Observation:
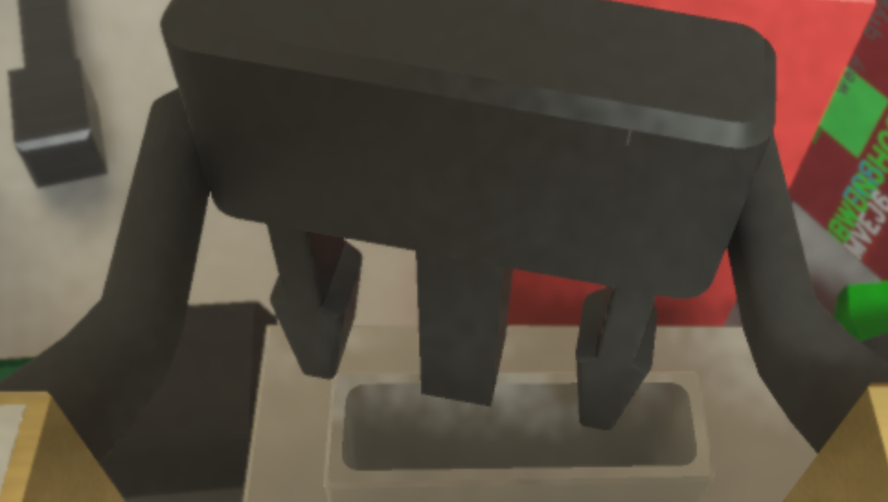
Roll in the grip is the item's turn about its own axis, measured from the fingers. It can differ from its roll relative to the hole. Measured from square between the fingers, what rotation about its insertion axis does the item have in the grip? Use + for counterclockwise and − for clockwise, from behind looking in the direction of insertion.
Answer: -12.1°
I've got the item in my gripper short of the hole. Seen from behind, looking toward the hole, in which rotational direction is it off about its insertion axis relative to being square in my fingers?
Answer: Clockwise
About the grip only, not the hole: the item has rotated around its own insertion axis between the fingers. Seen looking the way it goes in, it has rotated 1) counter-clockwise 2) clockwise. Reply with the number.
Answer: 2
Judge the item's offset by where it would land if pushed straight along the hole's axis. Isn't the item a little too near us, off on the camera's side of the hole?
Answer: No
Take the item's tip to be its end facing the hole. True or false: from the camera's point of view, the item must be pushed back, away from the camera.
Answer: False
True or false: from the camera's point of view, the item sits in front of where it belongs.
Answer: False
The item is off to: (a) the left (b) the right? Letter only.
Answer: a
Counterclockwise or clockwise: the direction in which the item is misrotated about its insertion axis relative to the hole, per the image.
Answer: clockwise
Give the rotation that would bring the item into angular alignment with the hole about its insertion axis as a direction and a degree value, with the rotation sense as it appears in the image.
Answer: anticlockwise 12.1 deg
